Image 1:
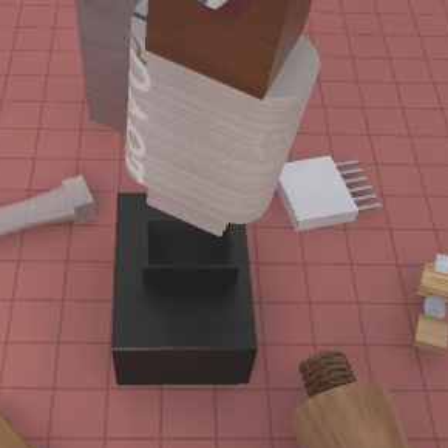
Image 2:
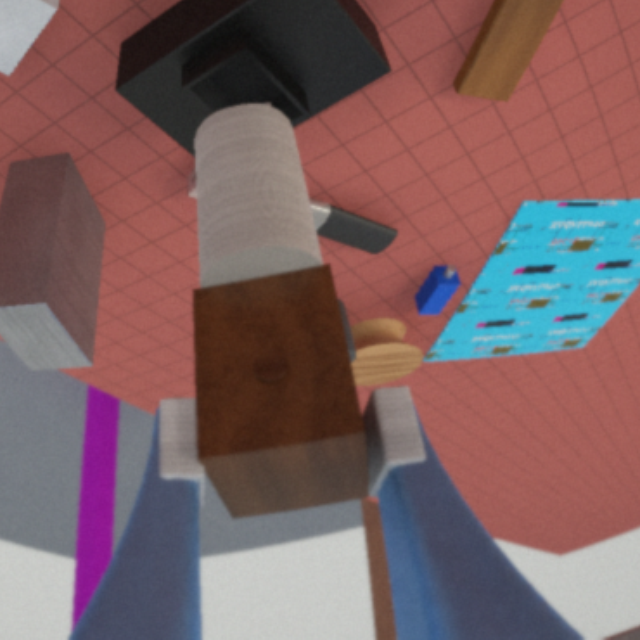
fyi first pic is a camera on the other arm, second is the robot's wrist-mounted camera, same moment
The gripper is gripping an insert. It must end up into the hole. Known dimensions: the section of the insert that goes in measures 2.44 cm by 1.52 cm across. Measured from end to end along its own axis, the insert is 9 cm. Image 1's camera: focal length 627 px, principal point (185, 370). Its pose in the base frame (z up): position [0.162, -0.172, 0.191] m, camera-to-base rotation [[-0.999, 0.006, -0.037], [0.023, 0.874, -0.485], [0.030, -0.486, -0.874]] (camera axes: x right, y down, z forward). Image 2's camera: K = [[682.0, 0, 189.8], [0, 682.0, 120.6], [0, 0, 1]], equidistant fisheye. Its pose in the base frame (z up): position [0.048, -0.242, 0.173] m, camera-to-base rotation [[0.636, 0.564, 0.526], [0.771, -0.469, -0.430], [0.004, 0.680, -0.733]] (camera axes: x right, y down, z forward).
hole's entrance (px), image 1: (190, 242)
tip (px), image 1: (193, 203)
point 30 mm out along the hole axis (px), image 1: (194, 171)
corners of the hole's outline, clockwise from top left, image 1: (147, 220), (231, 220), (234, 264), (147, 265)
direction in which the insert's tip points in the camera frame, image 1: [-0.12, 0.41, 0.91]
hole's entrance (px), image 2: (247, 101)
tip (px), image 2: (249, 144)
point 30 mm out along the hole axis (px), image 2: (255, 183)
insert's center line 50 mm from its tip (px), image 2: (269, 297)
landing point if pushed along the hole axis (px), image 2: (245, 101)
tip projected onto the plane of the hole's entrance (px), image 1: (191, 240)

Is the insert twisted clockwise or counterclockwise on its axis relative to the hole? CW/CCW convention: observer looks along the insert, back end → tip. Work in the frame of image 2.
clockwise

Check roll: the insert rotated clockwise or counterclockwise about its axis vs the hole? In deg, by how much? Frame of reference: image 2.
clockwise, 26 degrees

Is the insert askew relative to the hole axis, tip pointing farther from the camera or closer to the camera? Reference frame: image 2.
farther

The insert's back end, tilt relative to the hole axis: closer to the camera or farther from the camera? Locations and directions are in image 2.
closer

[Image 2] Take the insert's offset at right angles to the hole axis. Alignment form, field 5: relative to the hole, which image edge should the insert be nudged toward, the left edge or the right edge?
Right edge

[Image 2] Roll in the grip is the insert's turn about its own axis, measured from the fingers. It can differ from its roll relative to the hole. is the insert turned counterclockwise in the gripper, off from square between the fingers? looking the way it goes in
yes

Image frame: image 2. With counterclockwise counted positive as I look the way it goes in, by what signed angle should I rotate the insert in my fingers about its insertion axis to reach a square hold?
-14°
